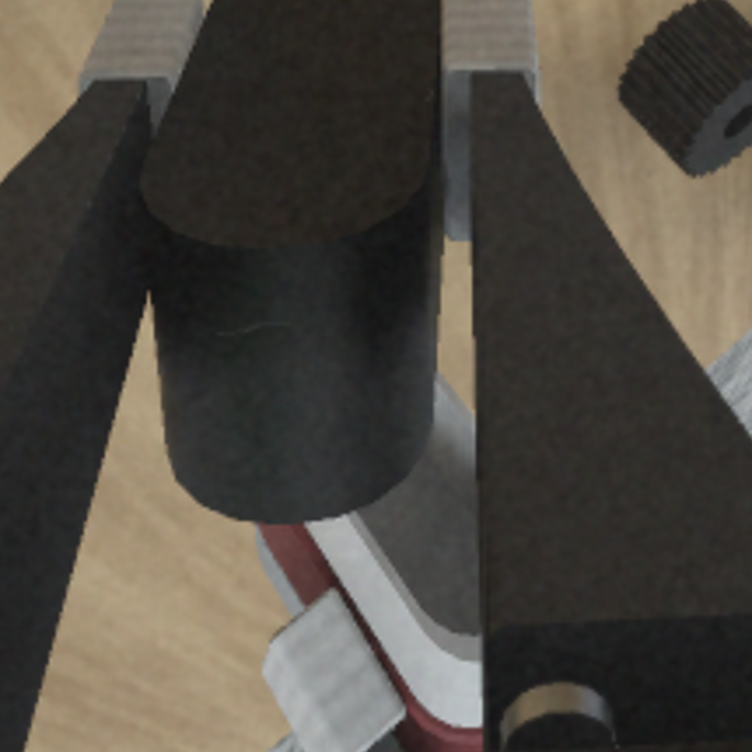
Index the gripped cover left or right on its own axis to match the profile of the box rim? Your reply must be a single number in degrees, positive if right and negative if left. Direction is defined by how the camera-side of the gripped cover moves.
39
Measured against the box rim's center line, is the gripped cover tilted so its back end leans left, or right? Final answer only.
Left
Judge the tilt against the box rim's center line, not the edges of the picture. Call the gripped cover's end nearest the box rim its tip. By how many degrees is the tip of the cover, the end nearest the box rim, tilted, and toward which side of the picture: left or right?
3° to the right
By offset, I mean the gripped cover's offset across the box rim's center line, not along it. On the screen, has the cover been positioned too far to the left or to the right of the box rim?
It has been positioned too far to the left.
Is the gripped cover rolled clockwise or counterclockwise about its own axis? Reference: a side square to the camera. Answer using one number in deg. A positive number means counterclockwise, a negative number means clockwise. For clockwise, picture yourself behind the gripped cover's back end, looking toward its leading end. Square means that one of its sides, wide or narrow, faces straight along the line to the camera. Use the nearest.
-9
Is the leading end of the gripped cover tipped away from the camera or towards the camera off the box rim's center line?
Towards
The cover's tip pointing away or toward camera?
toward
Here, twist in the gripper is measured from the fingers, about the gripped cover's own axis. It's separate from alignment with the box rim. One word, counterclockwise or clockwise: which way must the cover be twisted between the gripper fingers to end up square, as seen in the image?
counterclockwise
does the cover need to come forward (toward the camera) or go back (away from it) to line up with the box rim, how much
forward, 1.7 mm
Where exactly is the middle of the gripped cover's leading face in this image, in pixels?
[323, 299]
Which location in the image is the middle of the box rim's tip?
[403, 452]
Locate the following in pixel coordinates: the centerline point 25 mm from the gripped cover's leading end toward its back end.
[313, 76]
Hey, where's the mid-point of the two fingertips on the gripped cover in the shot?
[327, 73]
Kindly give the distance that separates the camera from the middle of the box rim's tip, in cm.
16.7 cm
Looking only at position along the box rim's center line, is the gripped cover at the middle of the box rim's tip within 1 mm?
No
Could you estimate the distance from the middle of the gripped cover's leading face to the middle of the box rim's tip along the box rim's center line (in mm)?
29.6 mm
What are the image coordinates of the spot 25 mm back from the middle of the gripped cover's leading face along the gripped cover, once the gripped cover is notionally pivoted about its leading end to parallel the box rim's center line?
[322, 146]
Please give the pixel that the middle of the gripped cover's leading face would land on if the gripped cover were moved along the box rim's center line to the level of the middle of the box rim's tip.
[325, 439]
